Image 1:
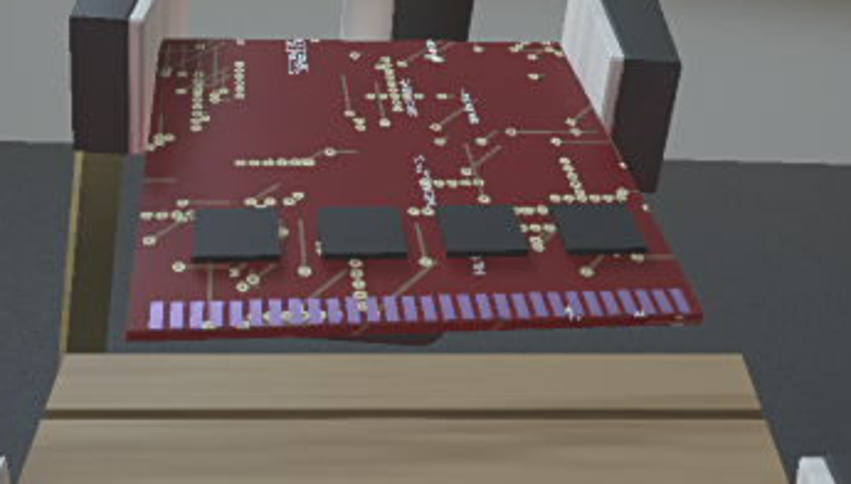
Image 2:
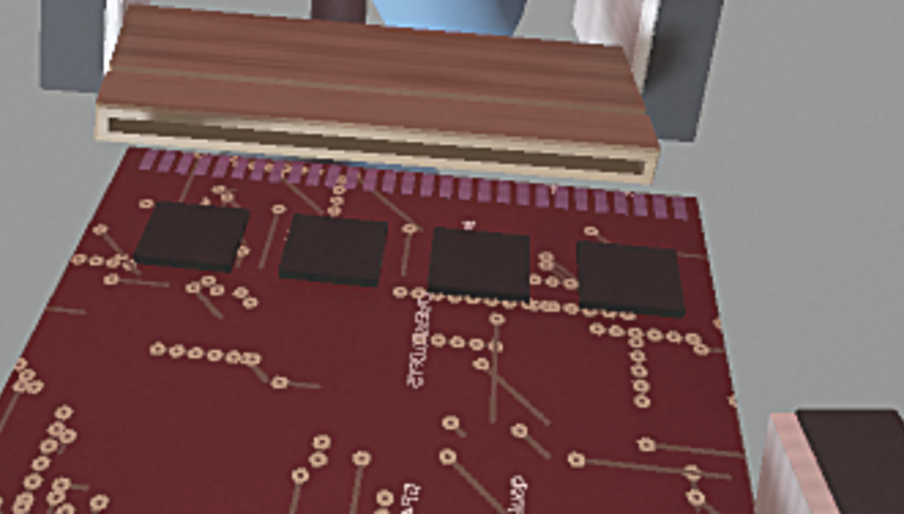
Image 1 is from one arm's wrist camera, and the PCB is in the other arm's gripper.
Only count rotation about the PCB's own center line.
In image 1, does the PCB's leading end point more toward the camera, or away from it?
toward
